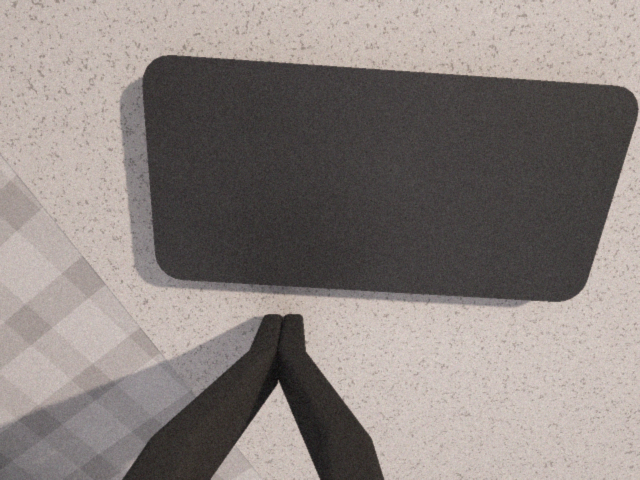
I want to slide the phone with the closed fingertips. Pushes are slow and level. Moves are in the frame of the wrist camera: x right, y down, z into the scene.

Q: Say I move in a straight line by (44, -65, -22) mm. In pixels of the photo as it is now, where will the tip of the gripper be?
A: (404, 160)

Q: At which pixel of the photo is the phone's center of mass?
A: (380, 188)

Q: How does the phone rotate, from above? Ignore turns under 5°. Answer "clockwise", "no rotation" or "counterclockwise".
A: no rotation
